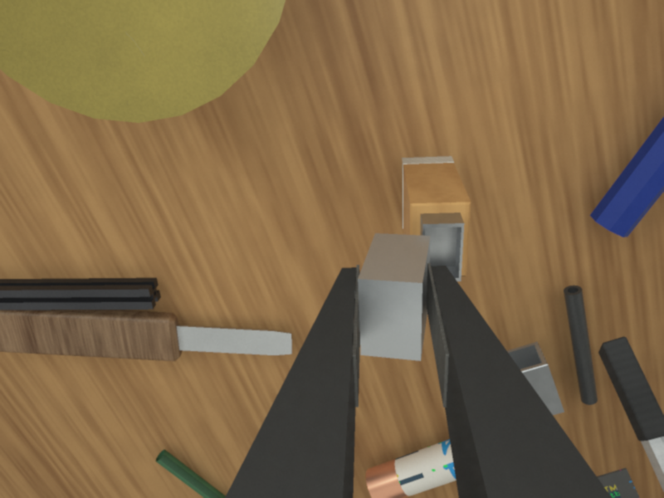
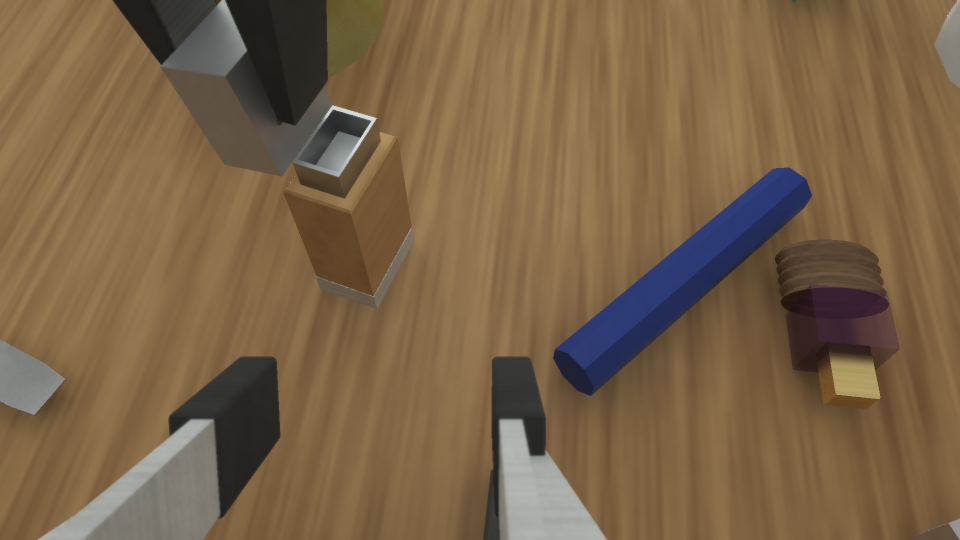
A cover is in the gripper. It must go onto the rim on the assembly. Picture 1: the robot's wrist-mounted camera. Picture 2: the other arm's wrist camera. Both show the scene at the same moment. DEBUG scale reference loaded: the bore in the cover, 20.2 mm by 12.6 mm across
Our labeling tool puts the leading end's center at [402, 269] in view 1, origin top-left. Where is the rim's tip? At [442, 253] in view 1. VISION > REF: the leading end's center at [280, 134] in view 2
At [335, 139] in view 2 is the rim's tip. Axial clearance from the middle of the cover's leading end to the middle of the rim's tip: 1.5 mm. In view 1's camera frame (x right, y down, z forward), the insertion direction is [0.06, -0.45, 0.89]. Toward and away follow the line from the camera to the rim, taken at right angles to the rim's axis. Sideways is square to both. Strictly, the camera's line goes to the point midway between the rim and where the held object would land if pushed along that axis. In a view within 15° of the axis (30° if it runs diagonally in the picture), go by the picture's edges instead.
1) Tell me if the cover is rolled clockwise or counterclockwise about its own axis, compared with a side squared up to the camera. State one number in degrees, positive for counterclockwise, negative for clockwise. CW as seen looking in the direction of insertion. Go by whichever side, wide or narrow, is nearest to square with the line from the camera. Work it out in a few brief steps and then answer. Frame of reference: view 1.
Across its leading end, its midline runs from [376, 268] to [429, 271]
Square to the camera, that would run from [376, 263] to [428, 276]
So it's rolled about 12° counterclockwise
Final answer: 12
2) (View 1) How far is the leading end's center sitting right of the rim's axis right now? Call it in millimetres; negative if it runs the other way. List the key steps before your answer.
Leading end at [402, 269], rim at [442, 253]
Gap along the axis ≈ 1.5 mm
Pushed straight on, it lands at [402, 267]
Its miss has a component of 41.9 px left
Scale that way ≈ 3.33 px/mm
Offset = 41.9 / 3.33 = 12.6 mm
Final answer: -12.6
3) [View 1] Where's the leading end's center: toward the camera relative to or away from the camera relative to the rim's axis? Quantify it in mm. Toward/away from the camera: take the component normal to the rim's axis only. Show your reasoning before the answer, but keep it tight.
View 1: leading end at [402, 269], rim at [442, 253]
View 2: leading end at [280, 134], rim at [335, 139]
Let g be the gap along the axis, d the offset away from view 1's camera, and s the offset to the right in view 1
s ≈ -12.6 mm
In view 1 it looks 1.9 mm out along the axis: 0.47 g + 0.88 d + 0.07 s = 1.9
In view 2 it looks 3.9 mm out along the axis: 0.7 g - 0.63 d - 0.35 s = 3.9
Solving: g = 1.4 mm, d = 2.4 mm
Final answer: away, 2.4 mm
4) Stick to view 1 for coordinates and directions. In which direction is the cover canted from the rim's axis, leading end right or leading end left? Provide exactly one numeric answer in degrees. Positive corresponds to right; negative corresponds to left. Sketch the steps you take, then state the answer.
Leading end at [402, 269]
20 mm back along its center line: [394, 304]
If it were straight, that would be at [406, 305]
The difference has a component of 12.0 px left
At about 3.69 px/mm, that's 12.0 / 3.69 = 3.3 mm
Its rear end leans asin(3.3 / 20) = 9° that way, so its leading end points right
Final answer: 9
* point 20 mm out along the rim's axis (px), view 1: [451, 287]
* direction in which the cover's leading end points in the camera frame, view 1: [0.23, -0.44, 0.87]
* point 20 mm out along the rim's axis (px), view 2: [318, 74]
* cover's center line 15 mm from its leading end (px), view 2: [253, 84]
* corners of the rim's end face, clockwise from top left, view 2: [332, 105], [376, 118], [338, 177], [292, 162]
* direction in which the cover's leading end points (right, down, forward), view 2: [0.16, 0.58, 0.80]
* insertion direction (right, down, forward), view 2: [0.01, 0.53, 0.85]
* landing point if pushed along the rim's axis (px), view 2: [281, 139]
